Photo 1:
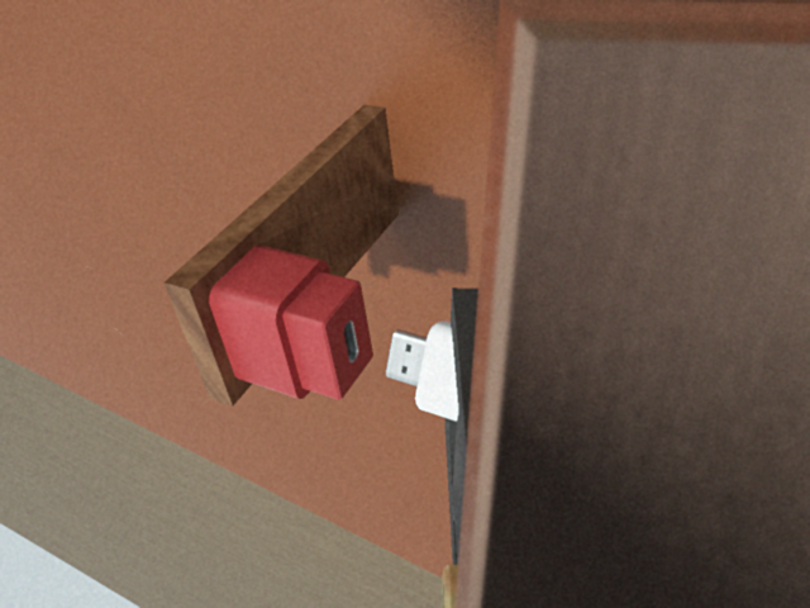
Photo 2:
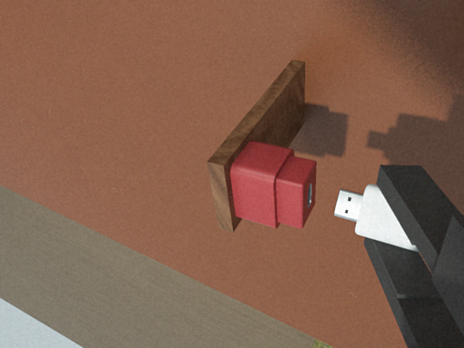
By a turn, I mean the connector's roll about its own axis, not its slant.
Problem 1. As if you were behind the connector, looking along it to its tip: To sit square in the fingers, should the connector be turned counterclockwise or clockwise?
counterclockwise
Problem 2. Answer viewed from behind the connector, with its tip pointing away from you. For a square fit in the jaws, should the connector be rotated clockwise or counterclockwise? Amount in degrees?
21° counterclockwise
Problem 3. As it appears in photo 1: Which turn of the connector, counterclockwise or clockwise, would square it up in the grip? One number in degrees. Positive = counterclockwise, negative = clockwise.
21
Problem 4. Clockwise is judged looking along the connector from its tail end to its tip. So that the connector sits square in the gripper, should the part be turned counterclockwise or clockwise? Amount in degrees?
21° counterclockwise
